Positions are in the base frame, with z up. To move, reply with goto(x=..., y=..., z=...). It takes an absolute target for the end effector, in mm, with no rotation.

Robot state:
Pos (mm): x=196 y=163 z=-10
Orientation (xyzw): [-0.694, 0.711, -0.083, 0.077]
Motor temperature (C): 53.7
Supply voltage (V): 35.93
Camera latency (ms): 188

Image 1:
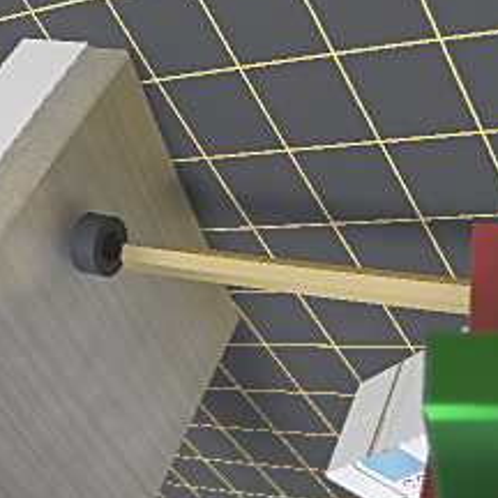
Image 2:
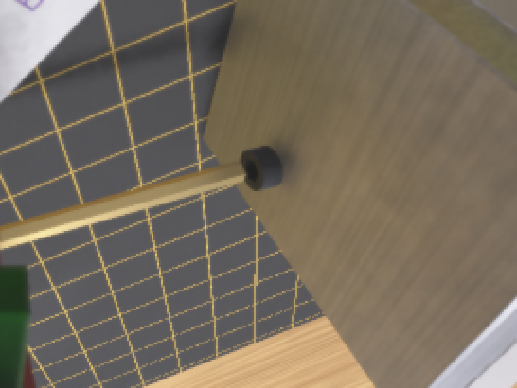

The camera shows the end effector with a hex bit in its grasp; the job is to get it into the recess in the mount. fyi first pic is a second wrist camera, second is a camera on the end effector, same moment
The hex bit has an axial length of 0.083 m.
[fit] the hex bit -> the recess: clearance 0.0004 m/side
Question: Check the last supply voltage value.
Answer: 35.93 V
